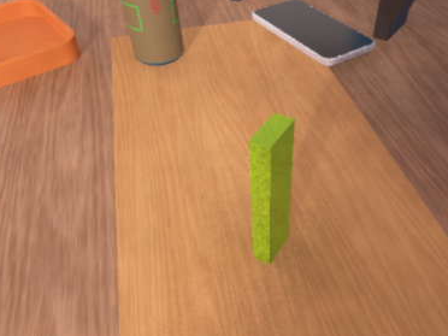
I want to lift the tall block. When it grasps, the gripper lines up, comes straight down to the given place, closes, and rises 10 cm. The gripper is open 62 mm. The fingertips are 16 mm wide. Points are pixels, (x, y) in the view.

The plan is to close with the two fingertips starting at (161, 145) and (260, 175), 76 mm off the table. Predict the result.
A finger hits the tall block on the way in.
